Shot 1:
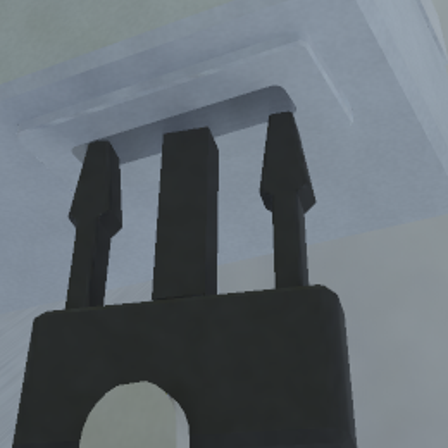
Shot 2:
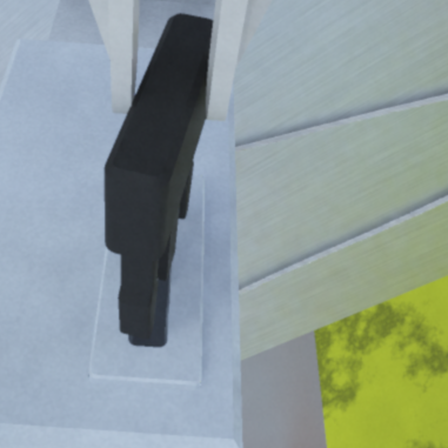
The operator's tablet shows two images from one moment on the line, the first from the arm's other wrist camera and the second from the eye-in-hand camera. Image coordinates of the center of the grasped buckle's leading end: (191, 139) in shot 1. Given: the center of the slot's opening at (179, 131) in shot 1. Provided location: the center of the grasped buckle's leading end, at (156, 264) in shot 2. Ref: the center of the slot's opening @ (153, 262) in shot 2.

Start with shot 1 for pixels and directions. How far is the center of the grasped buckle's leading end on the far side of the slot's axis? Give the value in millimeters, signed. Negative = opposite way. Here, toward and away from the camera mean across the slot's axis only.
-1.5

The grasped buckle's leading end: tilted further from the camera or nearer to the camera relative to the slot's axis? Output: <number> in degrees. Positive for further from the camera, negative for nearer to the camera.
0

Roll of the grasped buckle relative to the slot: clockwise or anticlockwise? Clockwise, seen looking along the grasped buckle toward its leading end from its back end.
Clockwise

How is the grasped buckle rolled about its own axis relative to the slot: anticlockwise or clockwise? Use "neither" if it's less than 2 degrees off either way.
Clockwise

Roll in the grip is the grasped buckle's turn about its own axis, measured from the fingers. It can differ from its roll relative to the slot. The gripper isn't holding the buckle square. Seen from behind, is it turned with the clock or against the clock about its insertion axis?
It's turned with the clock.

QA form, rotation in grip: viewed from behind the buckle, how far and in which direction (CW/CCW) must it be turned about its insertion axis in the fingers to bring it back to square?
11° CCW
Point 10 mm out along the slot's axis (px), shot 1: (175, 193)
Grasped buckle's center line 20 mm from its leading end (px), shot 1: (185, 277)
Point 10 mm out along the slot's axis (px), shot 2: (156, 226)
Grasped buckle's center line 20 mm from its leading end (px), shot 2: (162, 186)
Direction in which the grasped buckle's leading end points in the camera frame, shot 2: [-0.06, 0.75, 0.66]
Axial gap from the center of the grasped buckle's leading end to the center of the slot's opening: 2.4 mm
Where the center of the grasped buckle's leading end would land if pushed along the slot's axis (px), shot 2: (155, 273)
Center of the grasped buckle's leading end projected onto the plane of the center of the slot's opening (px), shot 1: (191, 124)

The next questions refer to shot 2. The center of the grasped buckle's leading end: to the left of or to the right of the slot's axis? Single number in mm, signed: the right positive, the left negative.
0.5

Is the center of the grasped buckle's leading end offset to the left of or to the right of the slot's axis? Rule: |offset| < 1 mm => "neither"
neither

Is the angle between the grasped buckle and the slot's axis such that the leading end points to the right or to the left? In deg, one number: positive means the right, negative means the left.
0

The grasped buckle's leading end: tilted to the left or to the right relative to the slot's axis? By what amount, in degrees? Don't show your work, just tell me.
0 degrees
